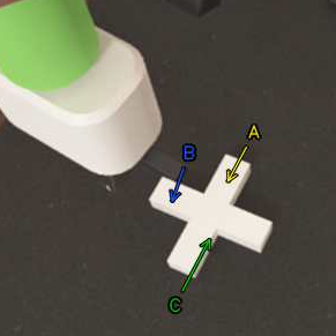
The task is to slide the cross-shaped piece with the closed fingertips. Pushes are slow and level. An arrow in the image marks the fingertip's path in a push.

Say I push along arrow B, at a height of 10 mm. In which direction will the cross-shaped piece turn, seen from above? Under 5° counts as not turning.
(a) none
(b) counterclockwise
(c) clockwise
b
